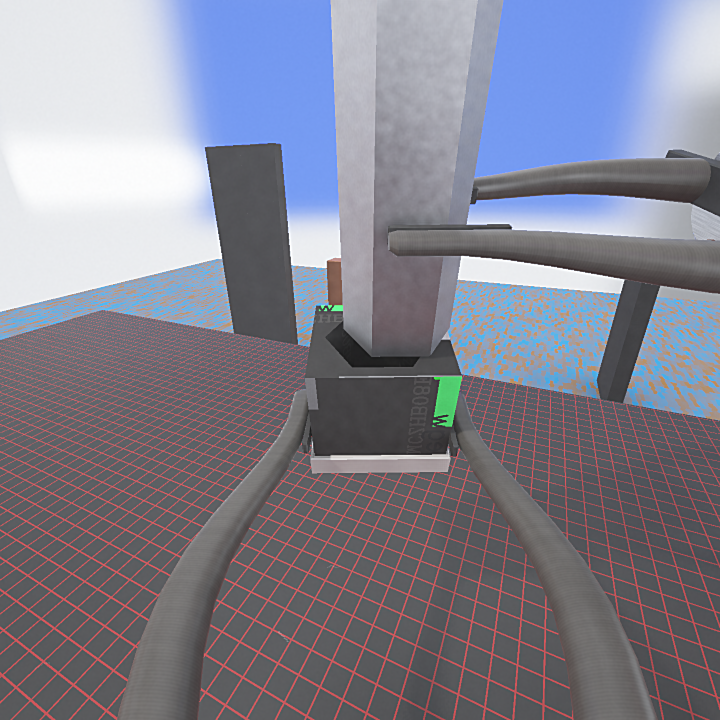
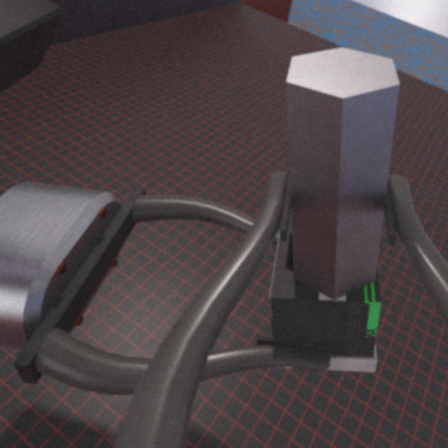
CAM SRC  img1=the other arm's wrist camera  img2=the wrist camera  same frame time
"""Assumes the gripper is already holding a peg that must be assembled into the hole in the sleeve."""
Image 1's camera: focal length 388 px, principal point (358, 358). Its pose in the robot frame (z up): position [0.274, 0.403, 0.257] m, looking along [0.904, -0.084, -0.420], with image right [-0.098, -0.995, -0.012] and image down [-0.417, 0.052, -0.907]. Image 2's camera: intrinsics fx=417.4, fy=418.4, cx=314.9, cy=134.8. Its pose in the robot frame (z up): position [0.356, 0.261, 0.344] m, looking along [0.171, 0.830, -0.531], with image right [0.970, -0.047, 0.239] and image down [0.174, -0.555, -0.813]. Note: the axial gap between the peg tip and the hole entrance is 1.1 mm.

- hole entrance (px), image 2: (326, 251)
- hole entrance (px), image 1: (380, 336)
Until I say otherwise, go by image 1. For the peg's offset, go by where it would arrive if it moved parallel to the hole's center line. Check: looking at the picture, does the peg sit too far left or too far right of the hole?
Too far right
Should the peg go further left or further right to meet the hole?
left
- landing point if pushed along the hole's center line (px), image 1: (396, 330)
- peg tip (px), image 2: (334, 261)
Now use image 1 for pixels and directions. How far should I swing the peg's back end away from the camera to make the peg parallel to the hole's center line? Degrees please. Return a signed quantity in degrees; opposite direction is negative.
0
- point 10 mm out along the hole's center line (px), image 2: (326, 235)
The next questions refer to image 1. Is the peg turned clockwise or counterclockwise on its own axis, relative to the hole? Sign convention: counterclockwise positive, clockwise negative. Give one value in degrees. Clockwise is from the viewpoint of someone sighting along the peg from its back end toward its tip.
0
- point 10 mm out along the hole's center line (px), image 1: (380, 312)
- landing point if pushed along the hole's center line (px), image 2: (334, 262)
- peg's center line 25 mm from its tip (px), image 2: (336, 217)
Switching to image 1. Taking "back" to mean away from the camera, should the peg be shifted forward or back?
forward
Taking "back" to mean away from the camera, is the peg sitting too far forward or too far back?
too far back
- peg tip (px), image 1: (396, 328)
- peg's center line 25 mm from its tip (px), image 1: (400, 263)
